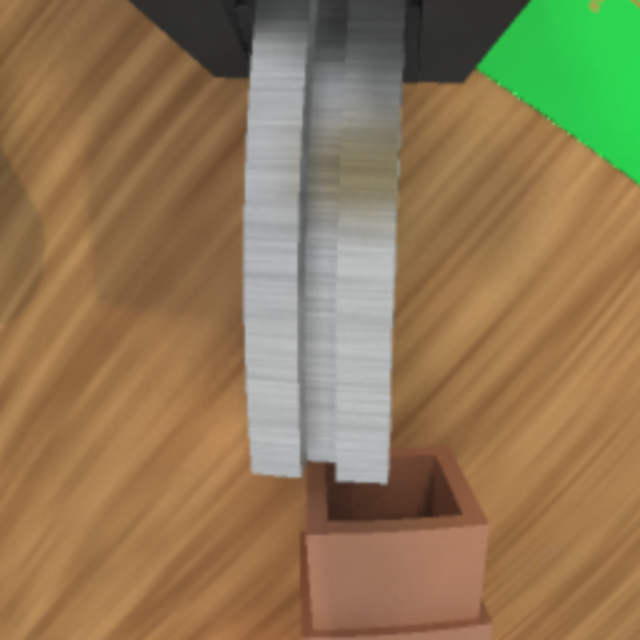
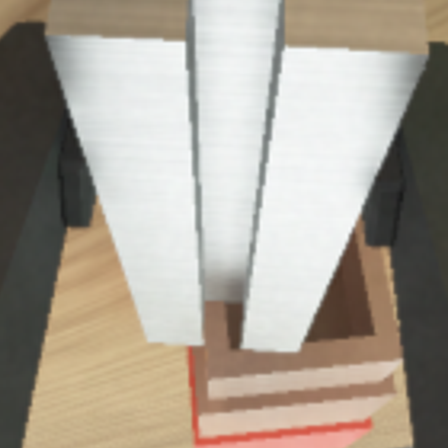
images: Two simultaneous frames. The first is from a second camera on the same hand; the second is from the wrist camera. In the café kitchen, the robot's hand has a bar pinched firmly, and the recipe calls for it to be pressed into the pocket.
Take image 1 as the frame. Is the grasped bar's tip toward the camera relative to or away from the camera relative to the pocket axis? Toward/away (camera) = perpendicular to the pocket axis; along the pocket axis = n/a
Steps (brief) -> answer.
Image 1: tip at (327, 448), pocket at (387, 485)
Image 2: tip at (225, 267), pocket at (291, 264)
Let g be the gap along the axis, d the offset away from image 1's camera, and s the offset to the right in image 1
s ≈ -10.0 mm
In image 1 it looks 5.6 mm out along the axis: 0.85 g + 0.52 d + 0.03 s = 5.6
In image 2 it looks -3.4 mm out along the axis: 0.24 g + 0.91 d + 0.34 s = -3.4
Solving: g = 8.3 mm, d = -2.2 mm
=> Toward

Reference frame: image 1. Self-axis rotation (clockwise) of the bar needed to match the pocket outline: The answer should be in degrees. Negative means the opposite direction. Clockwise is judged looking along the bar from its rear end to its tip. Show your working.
Across its tip, its midline runs from (266, 443) to (389, 451)
Matched to the pocket, that would run from (265, 447) to (389, 447)
So it's rolled about 9° clockwise
=> -9

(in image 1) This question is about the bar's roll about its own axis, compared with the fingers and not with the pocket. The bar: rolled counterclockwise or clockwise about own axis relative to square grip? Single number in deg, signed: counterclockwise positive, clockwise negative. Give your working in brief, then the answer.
Across its tip, its midline runs from (266, 443) to (389, 451)
Square in the fingers, that would run from (266, 443) to (389, 451)
So it's rolled about 0°
=> 0

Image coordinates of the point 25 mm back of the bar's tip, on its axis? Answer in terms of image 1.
(326, 299)

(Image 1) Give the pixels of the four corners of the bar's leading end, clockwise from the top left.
(279, 418), (390, 425), (387, 483), (252, 473)

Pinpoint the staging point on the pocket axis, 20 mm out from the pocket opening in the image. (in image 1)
(390, 378)

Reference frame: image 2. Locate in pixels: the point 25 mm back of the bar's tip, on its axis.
(227, 214)

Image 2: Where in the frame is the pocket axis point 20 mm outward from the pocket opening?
(301, 226)

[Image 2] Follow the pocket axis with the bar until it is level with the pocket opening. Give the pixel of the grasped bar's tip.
(224, 281)

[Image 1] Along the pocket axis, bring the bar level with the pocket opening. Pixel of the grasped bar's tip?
(328, 491)
